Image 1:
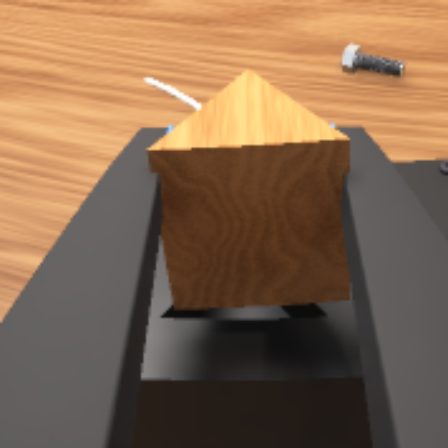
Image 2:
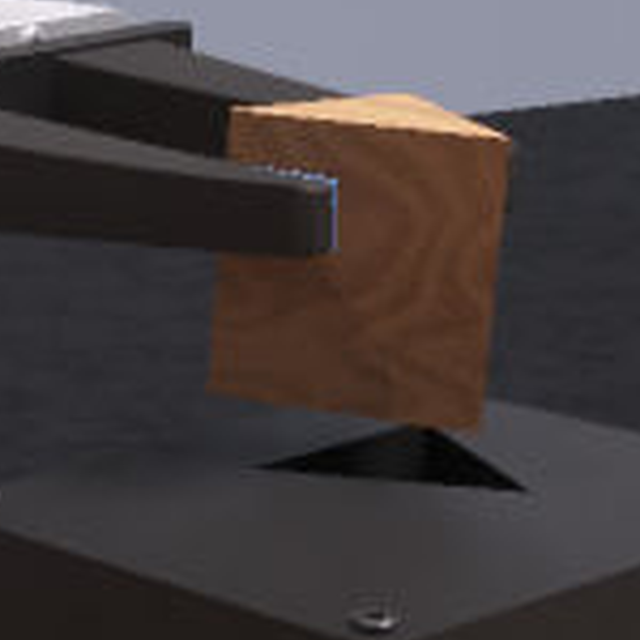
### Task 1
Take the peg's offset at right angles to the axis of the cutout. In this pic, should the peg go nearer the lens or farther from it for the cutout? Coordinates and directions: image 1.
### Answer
Farther
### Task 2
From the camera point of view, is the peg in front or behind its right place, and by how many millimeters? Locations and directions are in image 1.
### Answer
In front, 5 mm
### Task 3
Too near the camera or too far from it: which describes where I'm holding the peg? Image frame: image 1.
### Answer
Too near the camera.
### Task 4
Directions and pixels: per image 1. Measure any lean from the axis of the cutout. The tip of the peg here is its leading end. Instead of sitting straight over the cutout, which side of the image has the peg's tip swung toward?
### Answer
Right
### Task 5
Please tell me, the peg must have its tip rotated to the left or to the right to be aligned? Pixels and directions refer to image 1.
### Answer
To the left.
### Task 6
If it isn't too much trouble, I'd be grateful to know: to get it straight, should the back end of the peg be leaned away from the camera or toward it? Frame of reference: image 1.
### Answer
Toward
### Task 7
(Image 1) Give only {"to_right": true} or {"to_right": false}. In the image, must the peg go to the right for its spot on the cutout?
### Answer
{"to_right": false}
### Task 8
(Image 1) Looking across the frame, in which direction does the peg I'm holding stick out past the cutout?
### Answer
To the right.
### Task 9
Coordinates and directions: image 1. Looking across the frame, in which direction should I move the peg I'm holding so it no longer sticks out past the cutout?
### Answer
To the left.
